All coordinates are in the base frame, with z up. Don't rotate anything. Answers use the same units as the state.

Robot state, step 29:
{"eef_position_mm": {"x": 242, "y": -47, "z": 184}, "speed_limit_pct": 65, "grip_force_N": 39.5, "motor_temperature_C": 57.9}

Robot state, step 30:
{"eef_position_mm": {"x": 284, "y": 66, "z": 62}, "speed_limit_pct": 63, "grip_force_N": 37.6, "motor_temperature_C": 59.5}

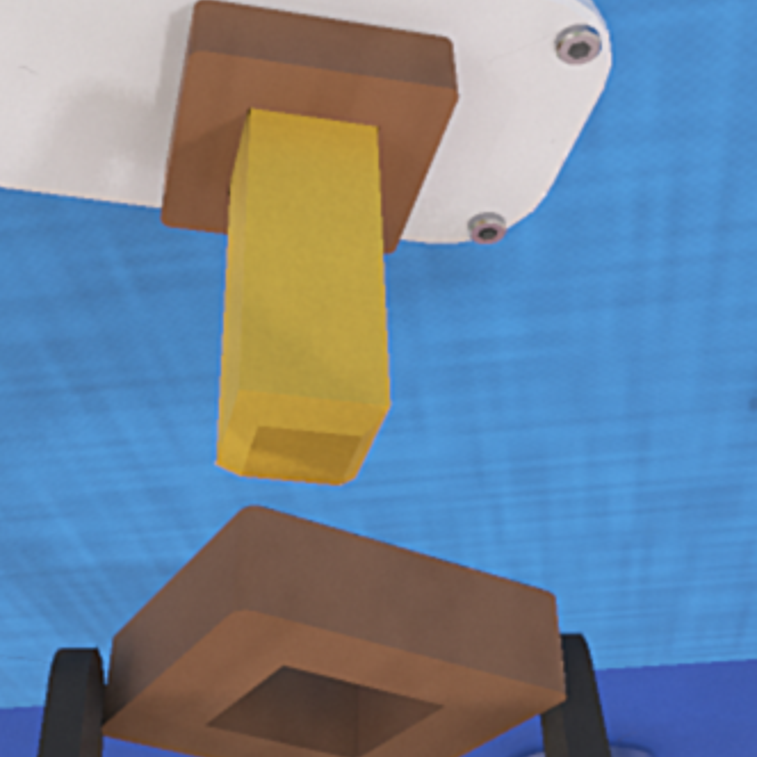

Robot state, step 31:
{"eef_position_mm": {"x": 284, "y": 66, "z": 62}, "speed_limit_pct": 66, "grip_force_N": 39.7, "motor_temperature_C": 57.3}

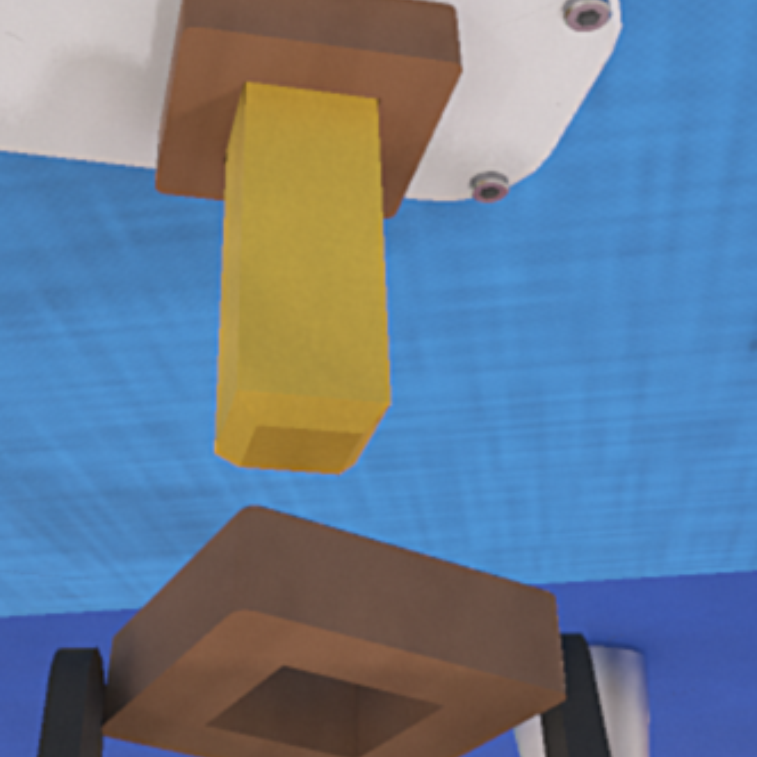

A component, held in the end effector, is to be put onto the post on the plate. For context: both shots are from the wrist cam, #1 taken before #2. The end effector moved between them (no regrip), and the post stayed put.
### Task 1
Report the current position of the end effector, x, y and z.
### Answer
{"x": 284, "y": 66, "z": 62}

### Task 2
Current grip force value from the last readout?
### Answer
39.7 N

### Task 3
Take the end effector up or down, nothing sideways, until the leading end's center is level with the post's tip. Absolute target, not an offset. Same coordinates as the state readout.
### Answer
{"x": 284, "y": 66, "z": 48}
